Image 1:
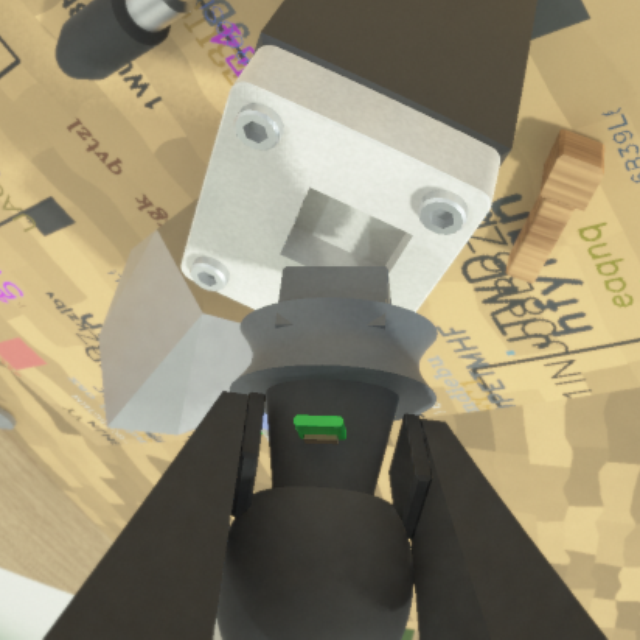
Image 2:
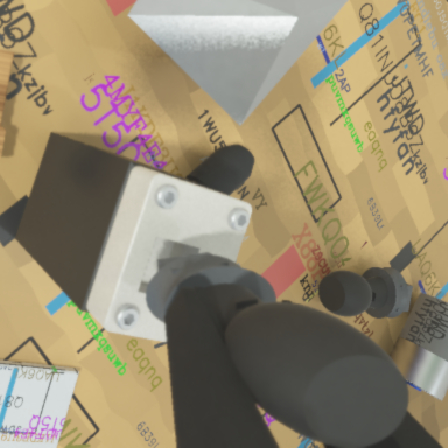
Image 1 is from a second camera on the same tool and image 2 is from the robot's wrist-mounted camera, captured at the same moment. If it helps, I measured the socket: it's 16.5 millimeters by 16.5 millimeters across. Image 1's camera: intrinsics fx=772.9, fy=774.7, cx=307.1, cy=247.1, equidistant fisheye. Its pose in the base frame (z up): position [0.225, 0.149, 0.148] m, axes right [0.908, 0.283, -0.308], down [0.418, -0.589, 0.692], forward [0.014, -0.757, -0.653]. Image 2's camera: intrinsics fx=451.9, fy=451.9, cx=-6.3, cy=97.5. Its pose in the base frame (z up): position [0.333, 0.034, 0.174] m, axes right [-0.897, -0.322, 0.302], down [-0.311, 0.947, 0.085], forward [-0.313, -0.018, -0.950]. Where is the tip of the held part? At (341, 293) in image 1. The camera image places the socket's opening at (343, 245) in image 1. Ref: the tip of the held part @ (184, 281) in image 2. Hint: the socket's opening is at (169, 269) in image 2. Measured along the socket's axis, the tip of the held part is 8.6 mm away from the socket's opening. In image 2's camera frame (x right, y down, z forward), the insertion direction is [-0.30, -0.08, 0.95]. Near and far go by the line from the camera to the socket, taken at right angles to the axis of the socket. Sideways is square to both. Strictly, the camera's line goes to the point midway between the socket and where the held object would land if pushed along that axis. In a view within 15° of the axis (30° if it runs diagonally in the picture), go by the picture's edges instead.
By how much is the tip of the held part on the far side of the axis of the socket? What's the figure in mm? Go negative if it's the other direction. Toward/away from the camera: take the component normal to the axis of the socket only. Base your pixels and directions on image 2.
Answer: -2.2
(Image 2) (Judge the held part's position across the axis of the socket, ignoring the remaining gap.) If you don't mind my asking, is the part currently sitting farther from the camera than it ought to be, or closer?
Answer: closer
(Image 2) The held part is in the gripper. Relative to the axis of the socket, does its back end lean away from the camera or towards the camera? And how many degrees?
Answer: Towards, 14.2 deg
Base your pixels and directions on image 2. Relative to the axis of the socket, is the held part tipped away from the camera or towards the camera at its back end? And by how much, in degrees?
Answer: Towards, 14.2 deg
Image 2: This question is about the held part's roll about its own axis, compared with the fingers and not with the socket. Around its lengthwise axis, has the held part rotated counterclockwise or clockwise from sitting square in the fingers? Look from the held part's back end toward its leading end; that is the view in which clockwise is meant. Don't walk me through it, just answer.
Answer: Counterclockwise
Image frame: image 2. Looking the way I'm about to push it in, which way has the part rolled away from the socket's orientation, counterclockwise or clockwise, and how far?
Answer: Counterclockwise, 24.4°.
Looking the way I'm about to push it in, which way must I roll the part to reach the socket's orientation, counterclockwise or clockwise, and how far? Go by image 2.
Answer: Clockwise, 24.4°.
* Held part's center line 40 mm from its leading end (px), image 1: (315, 570)
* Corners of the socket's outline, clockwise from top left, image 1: (309, 187), (413, 235), (373, 297), (279, 254)
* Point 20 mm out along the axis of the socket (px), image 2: (224, 305)
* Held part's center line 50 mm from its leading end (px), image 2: (347, 394)
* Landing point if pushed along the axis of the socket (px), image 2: (163, 267)
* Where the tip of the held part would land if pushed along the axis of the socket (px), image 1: (357, 251)
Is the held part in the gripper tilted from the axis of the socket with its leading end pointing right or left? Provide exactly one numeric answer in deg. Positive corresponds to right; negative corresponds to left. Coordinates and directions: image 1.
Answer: -13.4
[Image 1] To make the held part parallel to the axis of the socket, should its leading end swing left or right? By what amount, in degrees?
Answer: Right, 13.4 deg
